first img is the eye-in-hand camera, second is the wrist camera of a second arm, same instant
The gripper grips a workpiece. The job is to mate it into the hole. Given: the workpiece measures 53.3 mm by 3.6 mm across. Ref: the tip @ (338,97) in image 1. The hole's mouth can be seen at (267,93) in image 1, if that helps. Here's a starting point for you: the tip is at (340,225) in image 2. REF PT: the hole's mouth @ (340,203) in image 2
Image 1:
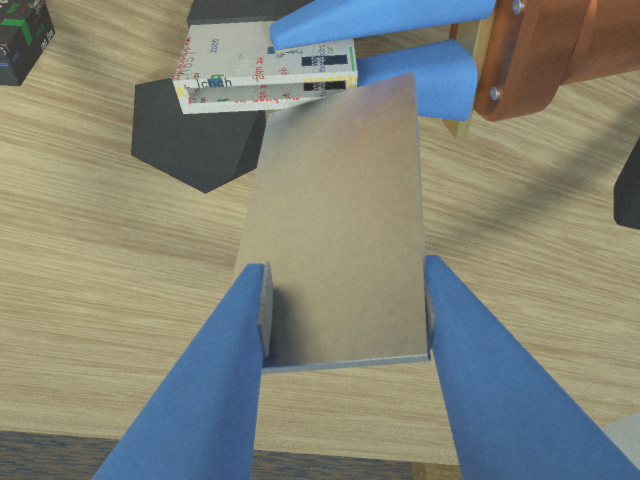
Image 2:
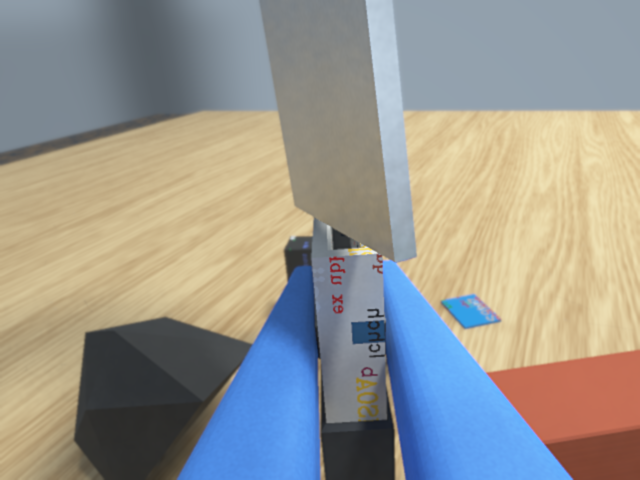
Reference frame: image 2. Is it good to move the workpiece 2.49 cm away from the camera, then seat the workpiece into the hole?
Not yet. Tilt the workpiece's rear end 4° right and 6° toward the camera, pivoting on its tip. Twist it 20° clockwise, as seen from its rear end. Then make that move, and push it straight in.

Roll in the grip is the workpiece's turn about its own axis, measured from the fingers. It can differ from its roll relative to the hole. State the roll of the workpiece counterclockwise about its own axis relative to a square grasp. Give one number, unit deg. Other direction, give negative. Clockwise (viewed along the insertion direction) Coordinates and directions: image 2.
20
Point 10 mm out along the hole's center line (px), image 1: (265,109)
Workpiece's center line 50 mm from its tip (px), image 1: (328,207)
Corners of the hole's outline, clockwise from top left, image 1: (186,89), (346,81), (346,96), (190,104)
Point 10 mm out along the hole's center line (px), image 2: (338,163)
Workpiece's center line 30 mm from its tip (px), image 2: (316,63)
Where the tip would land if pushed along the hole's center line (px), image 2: (341,242)
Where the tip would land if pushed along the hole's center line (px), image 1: (338,91)

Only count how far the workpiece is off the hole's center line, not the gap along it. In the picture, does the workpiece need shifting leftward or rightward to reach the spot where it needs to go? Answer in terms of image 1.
It needs shifting leftward.

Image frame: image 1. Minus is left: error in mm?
24.9 mm
